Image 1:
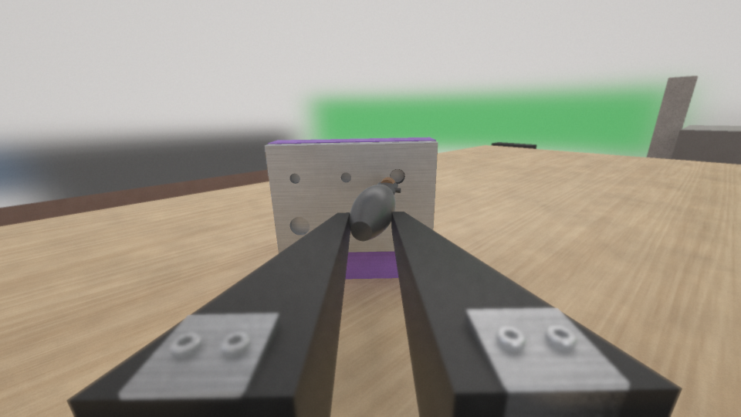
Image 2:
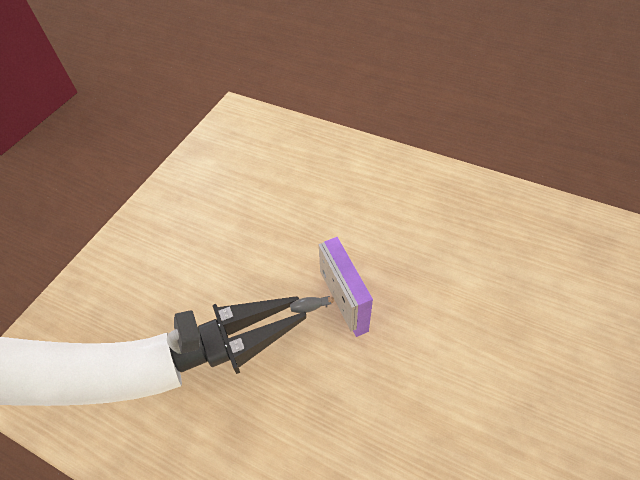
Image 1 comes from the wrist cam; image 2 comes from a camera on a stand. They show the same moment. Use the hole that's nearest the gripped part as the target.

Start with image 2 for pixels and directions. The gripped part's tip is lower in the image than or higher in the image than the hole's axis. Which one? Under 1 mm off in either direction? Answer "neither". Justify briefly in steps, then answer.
Tip at (334, 299), hole at (343, 299)
Gap along the axis ≈ 12.0 mm
Pushed straight in, it lands at (341, 296)
Its miss has a component of 3.6 px toward the top of the picture
Scale that way ≈ 0.69 px/mm
Offset = 3.6 / 0.69 = 5.2 mm
Answer: higher
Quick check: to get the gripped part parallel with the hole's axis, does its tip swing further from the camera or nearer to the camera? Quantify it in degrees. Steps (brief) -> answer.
If it were straight, the gripped part would be seen about 79° from end-on
It's seen about 93° from end-on
Its rear end leans 93 - 79 = 14° further from the camera, so its tip points nearer to the camera
Answer: 14° further
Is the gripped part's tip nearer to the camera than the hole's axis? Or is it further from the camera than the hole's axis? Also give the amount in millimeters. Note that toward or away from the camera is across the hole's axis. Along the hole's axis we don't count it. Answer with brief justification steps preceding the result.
Image 2: tip at (334, 299), hole at (343, 299)
Image 1: tip at (389, 182), hole at (397, 176)
Let g be the gap along the axis, d the offset away from image 2's camera, and s the offset downward in image 2
s ≈ -5.2 mm
In image 2 it looks 12.5 mm out along the axis: 0.98 g + 0.2 d = 12.5
In image 1 it looks -6.2 mm across the axis (right is positive): -0.76 d + 0.66 s = -6.2
Solving: g = 12.0 mm, d = 3.6 mm
Answer: 3.6 mm further
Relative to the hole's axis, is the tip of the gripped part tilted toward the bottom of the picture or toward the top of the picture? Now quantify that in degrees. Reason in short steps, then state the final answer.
Tip at (334, 299)
50 mm back along its center line: (300, 306)
If it were straight, that would be at (302, 312)
The difference has a component of 6.4 px toward the top of the picture
At about 0.7 px/mm, that's 6.4 / 0.7 = 9.1 mm
Its rear end leans asin(9.1 / 50) = 10° that way, so its tip points toward the bottom of the picture
Answer: 10° down
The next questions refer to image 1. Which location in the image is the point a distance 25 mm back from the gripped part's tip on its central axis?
(380, 197)
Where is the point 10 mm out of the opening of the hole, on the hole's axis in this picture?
(398, 179)
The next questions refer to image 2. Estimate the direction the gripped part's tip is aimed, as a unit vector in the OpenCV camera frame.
[0.98, -0.21, -0.06]
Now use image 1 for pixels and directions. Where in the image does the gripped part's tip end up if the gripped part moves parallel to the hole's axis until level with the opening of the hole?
(388, 178)
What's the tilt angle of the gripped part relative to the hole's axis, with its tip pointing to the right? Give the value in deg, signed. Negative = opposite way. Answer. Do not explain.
15
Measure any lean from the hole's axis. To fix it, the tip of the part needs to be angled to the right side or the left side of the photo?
It needs to be angled to the left side.
